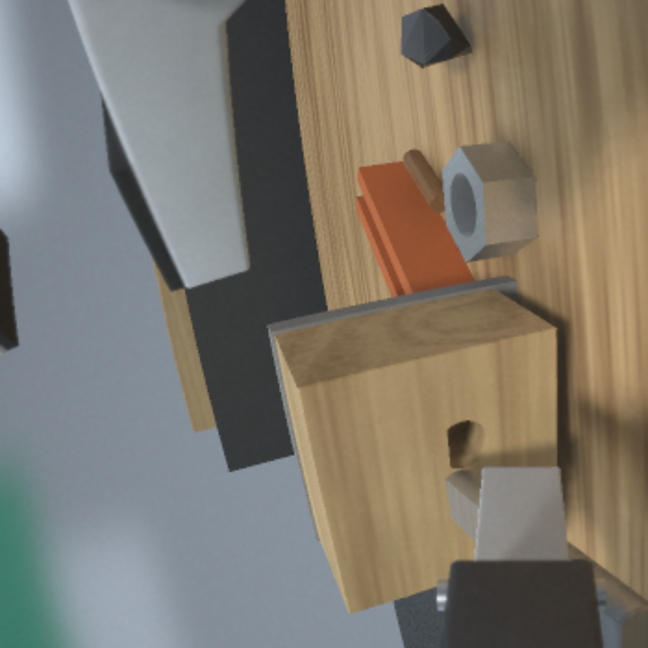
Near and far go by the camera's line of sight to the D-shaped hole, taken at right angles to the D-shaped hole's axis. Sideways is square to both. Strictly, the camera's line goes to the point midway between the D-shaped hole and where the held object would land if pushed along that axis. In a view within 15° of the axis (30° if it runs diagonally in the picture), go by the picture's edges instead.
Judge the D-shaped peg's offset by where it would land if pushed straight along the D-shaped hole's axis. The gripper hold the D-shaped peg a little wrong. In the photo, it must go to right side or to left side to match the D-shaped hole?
Right side

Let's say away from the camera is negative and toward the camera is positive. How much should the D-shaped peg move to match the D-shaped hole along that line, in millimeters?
+6 mm

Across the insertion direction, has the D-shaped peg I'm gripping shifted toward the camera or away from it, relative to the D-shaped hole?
It has shifted away from the camera.

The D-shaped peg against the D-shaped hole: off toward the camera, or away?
away

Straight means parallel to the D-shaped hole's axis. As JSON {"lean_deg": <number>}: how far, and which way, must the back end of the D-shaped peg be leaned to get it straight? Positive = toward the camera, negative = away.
{"lean_deg": -6.8}

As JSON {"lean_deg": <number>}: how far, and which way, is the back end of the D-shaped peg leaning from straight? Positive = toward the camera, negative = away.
{"lean_deg": 6.8}

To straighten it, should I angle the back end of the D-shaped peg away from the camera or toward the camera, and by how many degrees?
Away from the camera, 6.8 degrees

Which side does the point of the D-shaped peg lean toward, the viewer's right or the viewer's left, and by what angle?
The viewer's left, 6.9°
